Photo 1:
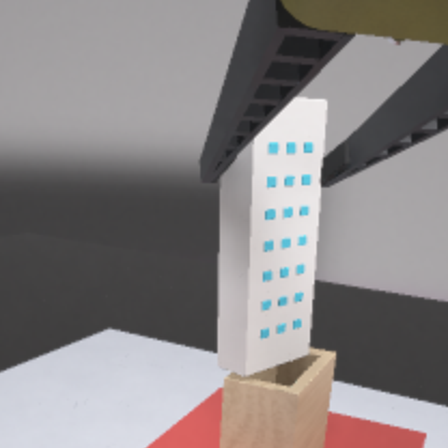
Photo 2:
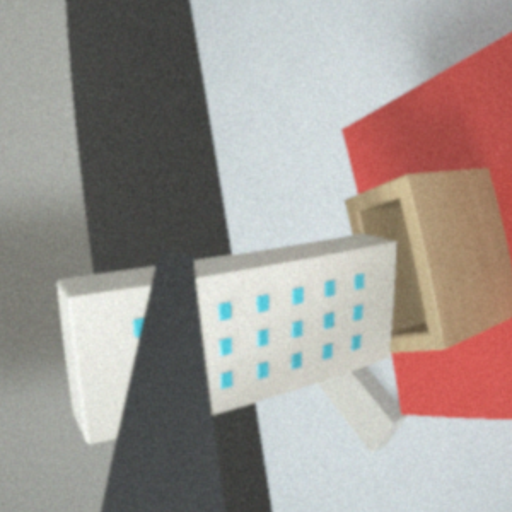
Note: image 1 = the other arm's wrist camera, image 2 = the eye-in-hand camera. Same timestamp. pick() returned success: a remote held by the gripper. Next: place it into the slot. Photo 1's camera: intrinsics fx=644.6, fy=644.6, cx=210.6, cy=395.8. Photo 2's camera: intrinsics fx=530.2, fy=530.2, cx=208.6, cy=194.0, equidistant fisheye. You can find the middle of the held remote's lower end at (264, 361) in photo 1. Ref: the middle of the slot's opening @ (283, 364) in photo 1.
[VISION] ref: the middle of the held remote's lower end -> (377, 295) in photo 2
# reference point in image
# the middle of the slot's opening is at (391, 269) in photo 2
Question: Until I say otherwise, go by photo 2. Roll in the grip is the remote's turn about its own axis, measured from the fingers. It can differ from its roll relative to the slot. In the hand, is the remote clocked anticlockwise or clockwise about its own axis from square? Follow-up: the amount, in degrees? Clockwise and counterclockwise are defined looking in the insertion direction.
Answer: 26° anticlockwise
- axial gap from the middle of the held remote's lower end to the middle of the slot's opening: 2.6 mm
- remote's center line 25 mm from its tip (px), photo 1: (266, 306)
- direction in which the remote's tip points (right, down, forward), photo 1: [-0.01, 0.92, 0.38]
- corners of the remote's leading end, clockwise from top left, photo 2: (365, 235), (396, 242), (389, 355), (360, 341)
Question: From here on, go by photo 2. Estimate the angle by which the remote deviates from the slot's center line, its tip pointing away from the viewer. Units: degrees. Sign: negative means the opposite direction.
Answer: -2
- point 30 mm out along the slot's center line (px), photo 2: (326, 285)
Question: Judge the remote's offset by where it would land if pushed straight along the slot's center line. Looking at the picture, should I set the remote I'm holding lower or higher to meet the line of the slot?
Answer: higher
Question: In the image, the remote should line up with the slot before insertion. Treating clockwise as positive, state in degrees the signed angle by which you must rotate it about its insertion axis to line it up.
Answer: -21°
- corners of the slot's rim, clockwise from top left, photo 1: (242, 375), (278, 345), (320, 353), (289, 385)
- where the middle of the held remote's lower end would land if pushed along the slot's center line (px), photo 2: (382, 294)
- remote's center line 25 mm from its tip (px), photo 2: (322, 310)
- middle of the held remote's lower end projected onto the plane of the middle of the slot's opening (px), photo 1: (263, 366)
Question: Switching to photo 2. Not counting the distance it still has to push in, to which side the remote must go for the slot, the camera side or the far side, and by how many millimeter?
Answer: To the camera side, 7.1 mm.
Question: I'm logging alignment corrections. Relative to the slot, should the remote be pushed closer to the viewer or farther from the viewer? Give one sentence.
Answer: It should be pushed closer to the viewer.
